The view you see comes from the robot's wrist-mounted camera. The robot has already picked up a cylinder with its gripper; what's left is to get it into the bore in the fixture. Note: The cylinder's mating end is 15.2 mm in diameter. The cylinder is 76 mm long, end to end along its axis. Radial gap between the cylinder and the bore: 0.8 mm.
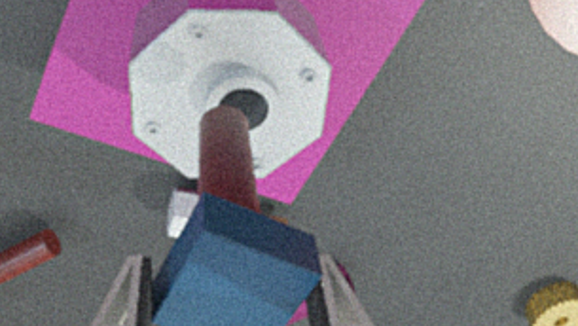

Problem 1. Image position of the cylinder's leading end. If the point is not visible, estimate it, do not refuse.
[223, 128]
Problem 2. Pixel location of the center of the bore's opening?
[243, 110]
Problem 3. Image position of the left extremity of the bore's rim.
[217, 112]
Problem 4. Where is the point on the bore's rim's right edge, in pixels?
[269, 107]
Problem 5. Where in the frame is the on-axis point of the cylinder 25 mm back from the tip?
[226, 171]
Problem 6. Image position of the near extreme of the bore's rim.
[241, 88]
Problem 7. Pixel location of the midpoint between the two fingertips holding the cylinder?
[228, 272]
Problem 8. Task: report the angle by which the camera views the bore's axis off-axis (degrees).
33
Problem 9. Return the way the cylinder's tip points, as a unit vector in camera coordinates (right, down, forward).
[0.00, -0.59, 0.81]
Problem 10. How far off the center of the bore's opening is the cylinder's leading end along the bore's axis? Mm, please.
15 mm
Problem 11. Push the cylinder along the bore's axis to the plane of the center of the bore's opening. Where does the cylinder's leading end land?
[221, 100]
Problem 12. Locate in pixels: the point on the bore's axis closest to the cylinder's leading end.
[246, 137]
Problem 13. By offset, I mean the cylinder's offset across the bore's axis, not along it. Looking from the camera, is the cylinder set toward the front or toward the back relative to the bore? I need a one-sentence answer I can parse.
It is set toward the front.
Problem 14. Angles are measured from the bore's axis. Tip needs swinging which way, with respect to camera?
Toward the camera.
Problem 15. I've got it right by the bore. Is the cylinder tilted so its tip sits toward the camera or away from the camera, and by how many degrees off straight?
Tip away from the camera, 7°
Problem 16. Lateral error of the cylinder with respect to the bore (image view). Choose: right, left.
Left
